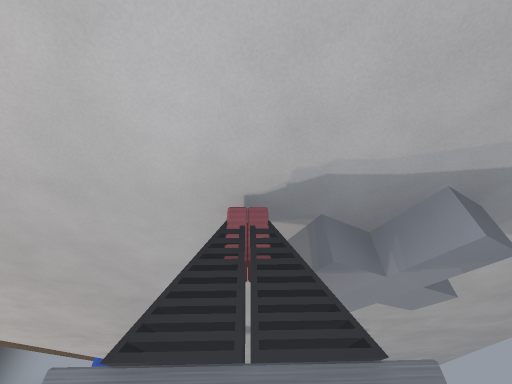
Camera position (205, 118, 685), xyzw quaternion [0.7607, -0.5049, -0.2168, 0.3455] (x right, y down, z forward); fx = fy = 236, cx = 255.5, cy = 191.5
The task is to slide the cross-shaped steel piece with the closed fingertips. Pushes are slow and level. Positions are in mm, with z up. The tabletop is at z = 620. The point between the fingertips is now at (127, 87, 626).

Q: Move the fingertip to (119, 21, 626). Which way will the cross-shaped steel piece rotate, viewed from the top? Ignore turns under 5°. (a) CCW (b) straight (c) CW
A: b

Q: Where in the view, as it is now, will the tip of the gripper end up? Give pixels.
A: (356, 254)

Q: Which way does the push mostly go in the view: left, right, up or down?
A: right

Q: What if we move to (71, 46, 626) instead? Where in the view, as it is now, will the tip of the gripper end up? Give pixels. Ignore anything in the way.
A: (275, 280)

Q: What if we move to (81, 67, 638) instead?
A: (251, 290)
